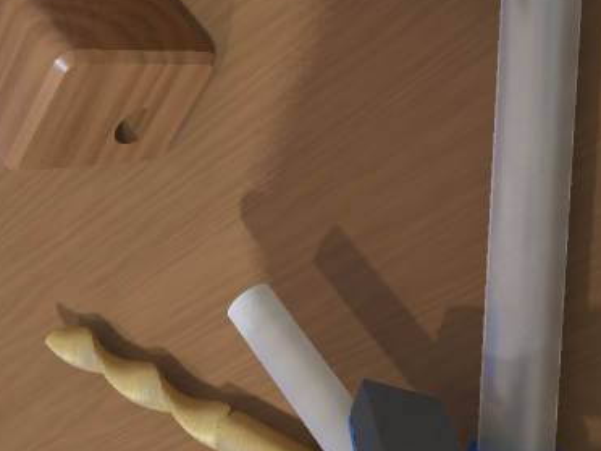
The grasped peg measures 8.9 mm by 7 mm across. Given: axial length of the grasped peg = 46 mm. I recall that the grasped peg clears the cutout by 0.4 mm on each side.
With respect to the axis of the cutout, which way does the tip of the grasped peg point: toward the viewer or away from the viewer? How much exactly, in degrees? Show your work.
If it were straight, the grasped peg would be seen about 68° from end-on
It's seen about 68° from end-on
Its rear end leans 68 - 68 = 0°
Final answer: 0 deg
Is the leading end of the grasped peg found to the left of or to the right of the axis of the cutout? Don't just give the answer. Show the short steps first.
Tip at (248, 301), cutout at (135, 126)
Gap along the axis ≈ 45.6 mm
Pushed straight in, it lands at (122, 126)
Its miss has a component of 11.3 px to the left
Scale that way ≈ 5.03 px/mm
Offset = 11.3 / 5.03 = 2.2 mm
Final answer: Left
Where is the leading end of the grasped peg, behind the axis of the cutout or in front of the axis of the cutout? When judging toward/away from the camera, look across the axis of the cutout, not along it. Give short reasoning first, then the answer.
Tip at (248, 301), cutout at (135, 126)
Gap along the axis ≈ 45.6 mm
Pushed straight in, it lands at (122, 126)
Its miss has a component of 7.6 px toward the viewer
Scale that way ≈ 2.76 px/mm
Offset = 7.6 / 2.76 = 2.8 mm
Final answer: In front
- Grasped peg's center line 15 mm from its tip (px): (297, 367)
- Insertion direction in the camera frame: [-0.54, -0.67, 0.51]
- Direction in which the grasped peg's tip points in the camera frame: [-0.54, -0.67, 0.51]
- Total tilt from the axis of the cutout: 0 deg
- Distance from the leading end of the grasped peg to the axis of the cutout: 3.5 mm
